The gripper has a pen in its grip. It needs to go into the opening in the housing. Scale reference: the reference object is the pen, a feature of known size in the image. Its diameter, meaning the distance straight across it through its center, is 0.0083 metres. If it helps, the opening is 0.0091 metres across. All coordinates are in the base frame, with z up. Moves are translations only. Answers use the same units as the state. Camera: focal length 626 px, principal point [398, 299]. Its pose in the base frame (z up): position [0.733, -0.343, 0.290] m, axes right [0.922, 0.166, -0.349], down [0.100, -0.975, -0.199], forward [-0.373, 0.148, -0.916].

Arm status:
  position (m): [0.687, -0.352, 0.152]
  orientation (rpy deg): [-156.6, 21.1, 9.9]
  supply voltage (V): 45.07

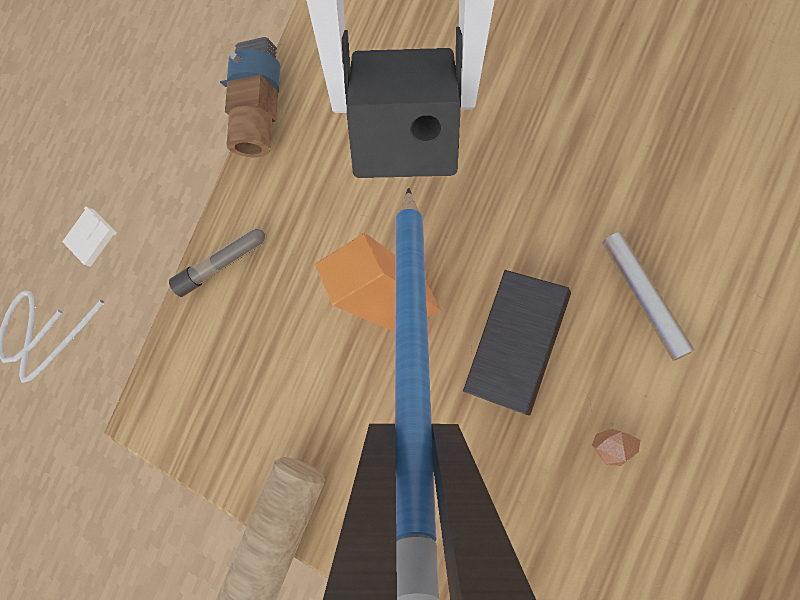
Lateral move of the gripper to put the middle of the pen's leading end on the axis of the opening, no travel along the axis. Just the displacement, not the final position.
[0.008, 0.009, 0.011]
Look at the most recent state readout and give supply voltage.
45.07 V
